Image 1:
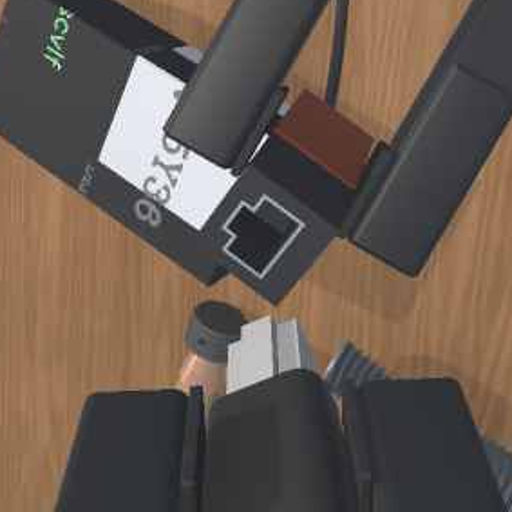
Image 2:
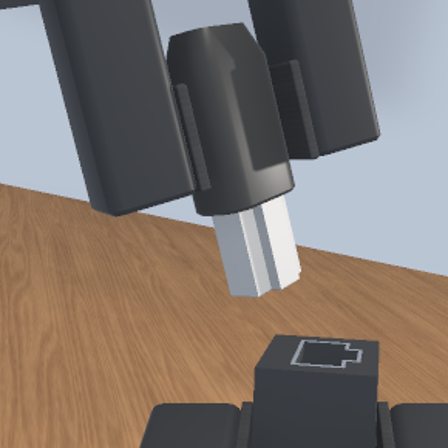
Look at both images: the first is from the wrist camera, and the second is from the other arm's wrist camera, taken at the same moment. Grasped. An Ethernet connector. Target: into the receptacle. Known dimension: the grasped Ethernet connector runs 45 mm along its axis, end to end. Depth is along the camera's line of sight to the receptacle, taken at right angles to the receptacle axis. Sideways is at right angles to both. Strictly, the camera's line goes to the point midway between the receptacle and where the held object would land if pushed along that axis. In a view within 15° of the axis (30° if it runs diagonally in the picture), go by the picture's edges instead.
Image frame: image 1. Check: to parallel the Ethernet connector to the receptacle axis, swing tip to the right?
yes

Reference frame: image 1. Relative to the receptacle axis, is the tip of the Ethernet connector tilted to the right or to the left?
left

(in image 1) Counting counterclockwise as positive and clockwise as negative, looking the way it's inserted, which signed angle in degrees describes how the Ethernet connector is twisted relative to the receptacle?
-32°

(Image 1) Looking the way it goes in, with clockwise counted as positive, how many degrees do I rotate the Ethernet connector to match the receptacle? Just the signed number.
-32

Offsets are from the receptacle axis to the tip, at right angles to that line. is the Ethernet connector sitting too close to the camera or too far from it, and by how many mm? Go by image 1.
too far from the camera, 12.1 mm

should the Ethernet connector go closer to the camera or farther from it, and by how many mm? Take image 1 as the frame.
closer to the camera, 12.1 mm
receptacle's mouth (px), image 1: [262, 237]
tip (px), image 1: [270, 347]
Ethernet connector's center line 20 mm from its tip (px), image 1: [274, 438]
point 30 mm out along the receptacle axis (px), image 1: [203, 342]
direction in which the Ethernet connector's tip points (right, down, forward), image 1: [-0.01, -0.30, 0.95]
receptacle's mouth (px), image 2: [321, 353]
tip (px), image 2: [267, 284]
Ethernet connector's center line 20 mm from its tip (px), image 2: [241, 173]
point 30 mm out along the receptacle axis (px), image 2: [328, 164]
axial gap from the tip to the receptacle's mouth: 8.3 mm
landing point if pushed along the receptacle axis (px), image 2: [265, 332]
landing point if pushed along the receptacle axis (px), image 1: [282, 318]

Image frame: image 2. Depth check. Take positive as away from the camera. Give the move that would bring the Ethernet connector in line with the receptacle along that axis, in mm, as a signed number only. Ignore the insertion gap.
-11.5

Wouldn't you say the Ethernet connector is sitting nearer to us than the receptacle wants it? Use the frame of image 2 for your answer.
No
